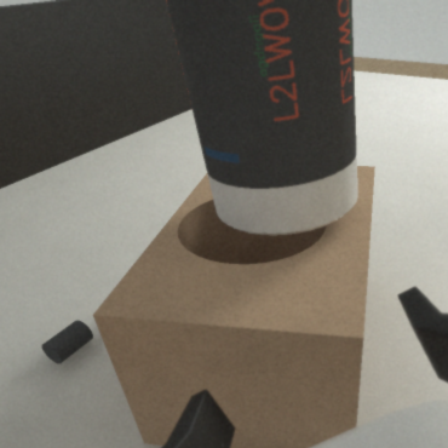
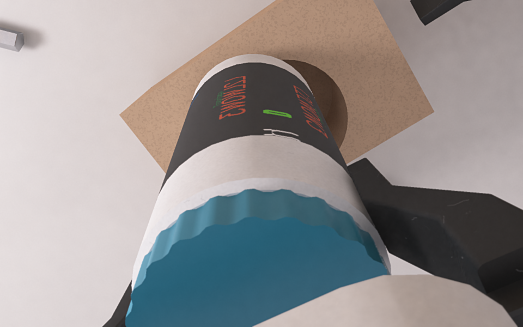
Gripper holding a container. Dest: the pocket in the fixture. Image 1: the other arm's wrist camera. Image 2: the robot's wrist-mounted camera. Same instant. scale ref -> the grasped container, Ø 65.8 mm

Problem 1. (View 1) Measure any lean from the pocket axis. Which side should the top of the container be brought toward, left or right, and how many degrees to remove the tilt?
Right, 4.4°

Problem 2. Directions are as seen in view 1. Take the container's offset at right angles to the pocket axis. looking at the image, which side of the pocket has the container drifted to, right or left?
right

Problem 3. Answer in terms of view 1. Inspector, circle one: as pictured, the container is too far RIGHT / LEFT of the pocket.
Right

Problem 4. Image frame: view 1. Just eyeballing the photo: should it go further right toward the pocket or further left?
It should go further left.

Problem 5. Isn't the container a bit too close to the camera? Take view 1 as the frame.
No
